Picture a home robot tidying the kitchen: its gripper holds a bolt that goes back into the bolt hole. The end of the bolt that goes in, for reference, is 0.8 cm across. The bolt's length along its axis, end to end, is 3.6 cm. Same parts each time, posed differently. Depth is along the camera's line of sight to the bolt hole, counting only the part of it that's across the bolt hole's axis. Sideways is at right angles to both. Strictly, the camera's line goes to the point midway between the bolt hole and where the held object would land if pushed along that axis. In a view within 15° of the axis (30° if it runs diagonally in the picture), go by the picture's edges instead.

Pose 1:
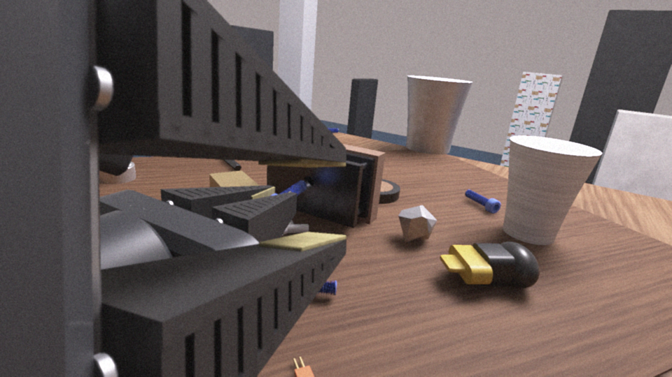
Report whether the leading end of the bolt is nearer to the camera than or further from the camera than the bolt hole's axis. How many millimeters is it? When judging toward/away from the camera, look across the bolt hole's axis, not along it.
1.5 mm further
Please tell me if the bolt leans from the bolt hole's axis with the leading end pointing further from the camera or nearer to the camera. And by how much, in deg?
5 degrees nearer
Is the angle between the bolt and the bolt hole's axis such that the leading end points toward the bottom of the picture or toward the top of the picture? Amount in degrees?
6 degrees up
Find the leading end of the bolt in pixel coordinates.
(302, 185)
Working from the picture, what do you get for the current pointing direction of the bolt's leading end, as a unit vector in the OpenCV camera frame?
[0.49, -0.39, 0.78]

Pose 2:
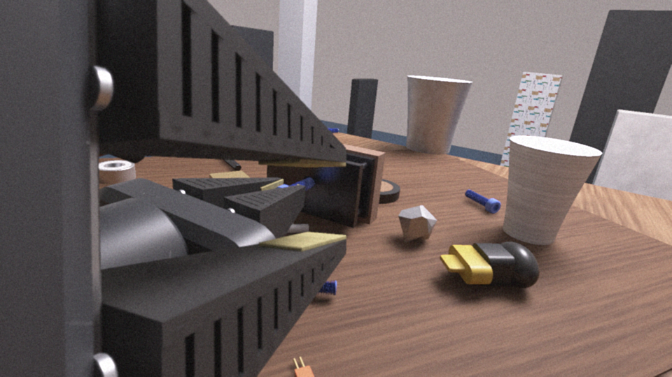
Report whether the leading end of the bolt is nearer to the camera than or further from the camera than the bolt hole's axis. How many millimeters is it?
1.3 mm nearer
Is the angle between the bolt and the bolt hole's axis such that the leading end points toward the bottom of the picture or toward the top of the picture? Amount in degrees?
0 degrees
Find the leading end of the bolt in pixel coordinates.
(310, 182)
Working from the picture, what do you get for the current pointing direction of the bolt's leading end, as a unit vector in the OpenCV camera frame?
[0.49, -0.26, 0.83]

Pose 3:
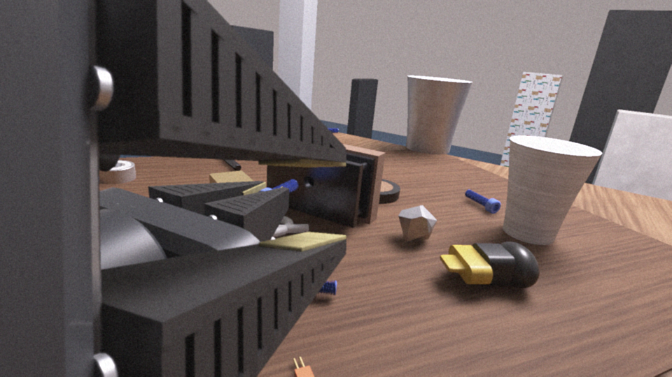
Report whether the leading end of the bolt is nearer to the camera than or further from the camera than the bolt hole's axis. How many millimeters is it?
4.0 mm further
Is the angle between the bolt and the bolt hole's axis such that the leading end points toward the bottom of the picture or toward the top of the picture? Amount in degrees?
2 degrees up
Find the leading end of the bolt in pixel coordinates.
(293, 184)
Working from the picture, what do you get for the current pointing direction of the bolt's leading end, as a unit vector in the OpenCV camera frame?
[0.43, -0.28, 0.86]

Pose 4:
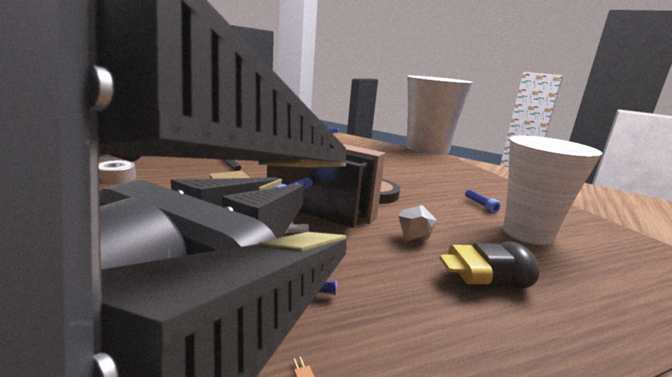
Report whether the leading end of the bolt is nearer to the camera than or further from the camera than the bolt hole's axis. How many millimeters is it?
0.0 mm
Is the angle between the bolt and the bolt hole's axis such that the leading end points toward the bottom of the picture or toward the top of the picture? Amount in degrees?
0 degrees
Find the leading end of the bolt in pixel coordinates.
(308, 182)
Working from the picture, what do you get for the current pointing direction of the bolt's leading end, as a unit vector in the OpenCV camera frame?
[0.48, -0.26, 0.84]

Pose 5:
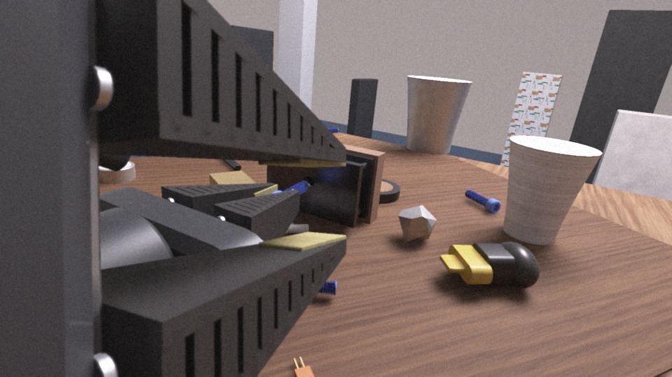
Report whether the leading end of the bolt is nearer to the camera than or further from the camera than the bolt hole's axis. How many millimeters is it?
1.4 mm nearer
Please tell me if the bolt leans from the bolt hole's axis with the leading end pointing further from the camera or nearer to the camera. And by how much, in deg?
0 degrees
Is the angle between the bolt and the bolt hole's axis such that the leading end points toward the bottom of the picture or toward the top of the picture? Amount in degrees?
3 degrees up
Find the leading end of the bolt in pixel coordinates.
(304, 185)
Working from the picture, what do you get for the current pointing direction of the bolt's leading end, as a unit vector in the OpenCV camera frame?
[0.46, -0.31, 0.83]

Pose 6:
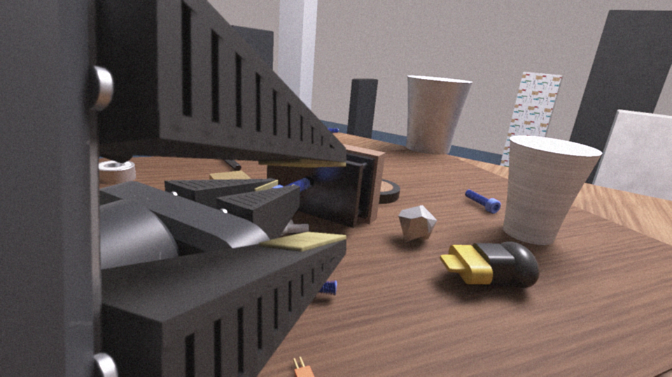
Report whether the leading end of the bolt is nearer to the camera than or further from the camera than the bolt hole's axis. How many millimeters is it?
0.1 mm nearer
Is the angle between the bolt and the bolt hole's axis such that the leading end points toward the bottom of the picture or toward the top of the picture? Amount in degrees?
0 degrees
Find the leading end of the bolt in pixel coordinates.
(305, 183)
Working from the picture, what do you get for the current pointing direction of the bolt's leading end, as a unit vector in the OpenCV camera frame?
[0.49, -0.26, 0.83]

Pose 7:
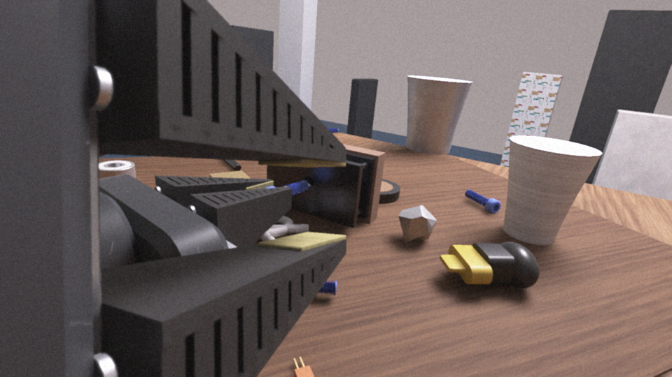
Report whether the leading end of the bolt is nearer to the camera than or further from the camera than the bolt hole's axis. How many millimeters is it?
0.9 mm further
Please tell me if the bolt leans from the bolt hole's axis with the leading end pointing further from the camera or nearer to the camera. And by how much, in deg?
9 degrees nearer
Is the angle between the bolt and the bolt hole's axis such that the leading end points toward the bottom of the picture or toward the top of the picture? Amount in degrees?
5 degrees down
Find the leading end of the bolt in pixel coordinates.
(305, 185)
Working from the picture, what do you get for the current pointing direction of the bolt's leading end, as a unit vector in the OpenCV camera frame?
[0.64, -0.22, 0.74]

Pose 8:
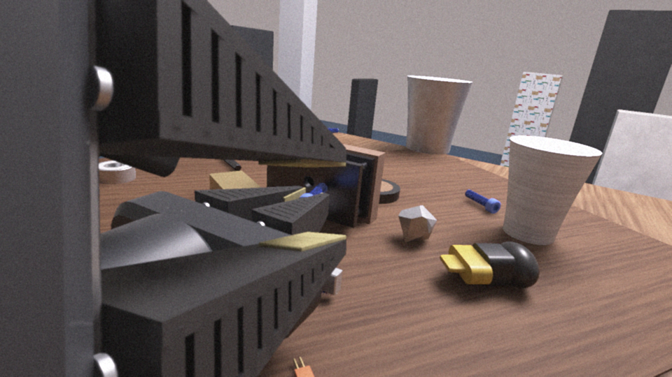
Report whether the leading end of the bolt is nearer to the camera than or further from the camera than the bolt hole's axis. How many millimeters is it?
11.0 mm nearer
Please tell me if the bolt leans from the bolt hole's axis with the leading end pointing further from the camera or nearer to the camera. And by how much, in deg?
11 degrees further
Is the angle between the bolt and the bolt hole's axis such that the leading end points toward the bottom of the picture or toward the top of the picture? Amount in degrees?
8 degrees up
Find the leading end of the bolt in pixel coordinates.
(322, 187)
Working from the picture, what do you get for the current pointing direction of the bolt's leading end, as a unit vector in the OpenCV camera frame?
[0.27, -0.32, 0.91]
